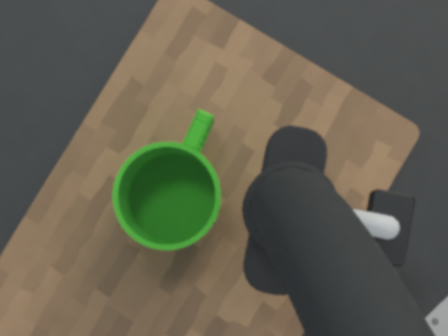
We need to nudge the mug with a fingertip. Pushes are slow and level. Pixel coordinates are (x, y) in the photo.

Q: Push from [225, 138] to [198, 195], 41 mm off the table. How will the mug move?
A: It slides, and turns clockwise by about 25° (seen from above).

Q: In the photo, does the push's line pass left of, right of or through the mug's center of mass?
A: Right of it

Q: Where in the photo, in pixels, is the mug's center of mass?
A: [173, 189]

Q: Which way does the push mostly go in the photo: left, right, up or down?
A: down
